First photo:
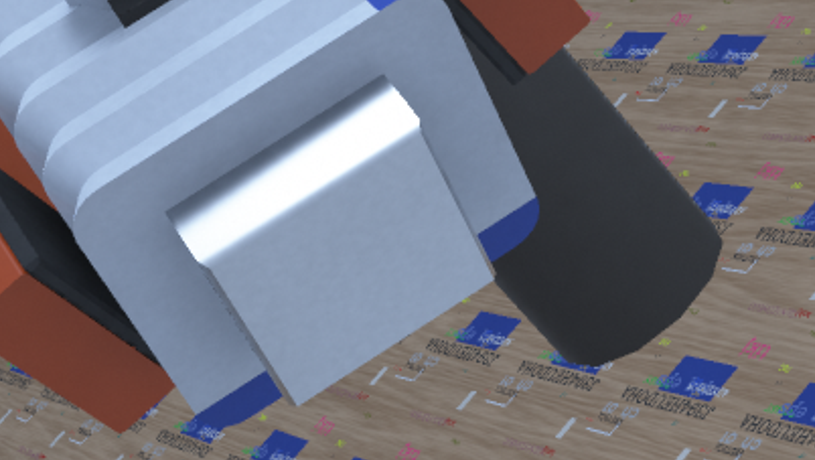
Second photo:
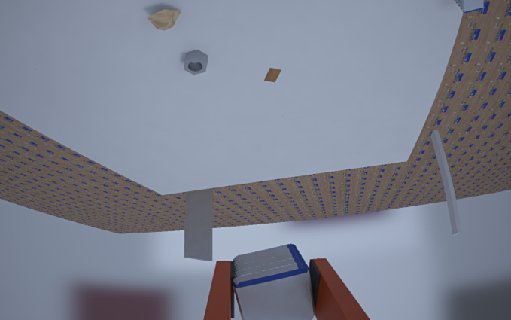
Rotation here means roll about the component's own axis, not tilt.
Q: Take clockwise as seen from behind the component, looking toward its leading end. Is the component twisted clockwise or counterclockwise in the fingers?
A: counterclockwise
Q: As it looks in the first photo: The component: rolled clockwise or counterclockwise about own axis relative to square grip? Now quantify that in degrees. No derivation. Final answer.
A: clockwise, 13°
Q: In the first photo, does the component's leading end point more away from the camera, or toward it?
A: toward
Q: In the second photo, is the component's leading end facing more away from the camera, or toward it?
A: away
